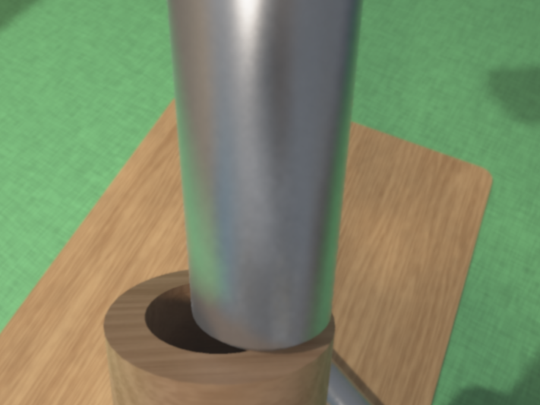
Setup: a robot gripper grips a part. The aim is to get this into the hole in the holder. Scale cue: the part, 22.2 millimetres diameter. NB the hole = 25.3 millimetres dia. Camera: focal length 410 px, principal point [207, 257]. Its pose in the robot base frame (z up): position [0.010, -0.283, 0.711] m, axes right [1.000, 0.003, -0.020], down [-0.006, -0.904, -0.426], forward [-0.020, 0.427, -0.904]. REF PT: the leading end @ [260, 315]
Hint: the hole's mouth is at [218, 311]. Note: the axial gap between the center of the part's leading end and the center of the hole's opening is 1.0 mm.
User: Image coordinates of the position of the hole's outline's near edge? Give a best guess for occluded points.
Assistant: [213, 354]
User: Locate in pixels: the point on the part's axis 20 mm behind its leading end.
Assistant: [261, 198]
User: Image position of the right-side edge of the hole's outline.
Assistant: [292, 313]
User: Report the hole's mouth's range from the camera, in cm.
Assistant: 7.1 cm
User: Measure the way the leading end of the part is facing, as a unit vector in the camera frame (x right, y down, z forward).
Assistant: [0.05, 0.89, 0.45]
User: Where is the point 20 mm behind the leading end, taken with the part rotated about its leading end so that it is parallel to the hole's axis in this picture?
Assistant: [264, 194]
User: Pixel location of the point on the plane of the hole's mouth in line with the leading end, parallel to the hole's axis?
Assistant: [259, 320]
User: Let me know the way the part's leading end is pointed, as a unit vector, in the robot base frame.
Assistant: [0.04, -0.62, -0.79]
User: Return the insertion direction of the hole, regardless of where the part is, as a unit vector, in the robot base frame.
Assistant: [0.00, -0.68, -0.73]
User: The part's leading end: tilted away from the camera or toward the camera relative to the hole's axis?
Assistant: Away
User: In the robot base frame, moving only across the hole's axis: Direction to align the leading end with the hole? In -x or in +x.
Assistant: -x
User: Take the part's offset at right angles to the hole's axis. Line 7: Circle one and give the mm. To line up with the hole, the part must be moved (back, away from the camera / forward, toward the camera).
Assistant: Back, away from the camera, 2.7 mm
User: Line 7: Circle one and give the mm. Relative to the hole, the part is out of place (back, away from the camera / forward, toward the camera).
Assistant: Forward, toward the camera, 2.7 mm
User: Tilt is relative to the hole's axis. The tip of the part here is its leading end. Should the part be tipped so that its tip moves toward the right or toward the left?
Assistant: Its tip should move toward the left.
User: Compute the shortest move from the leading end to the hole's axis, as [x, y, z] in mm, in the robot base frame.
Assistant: [-6.8, 2.3, -2.2]
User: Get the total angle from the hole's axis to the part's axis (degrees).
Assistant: 5
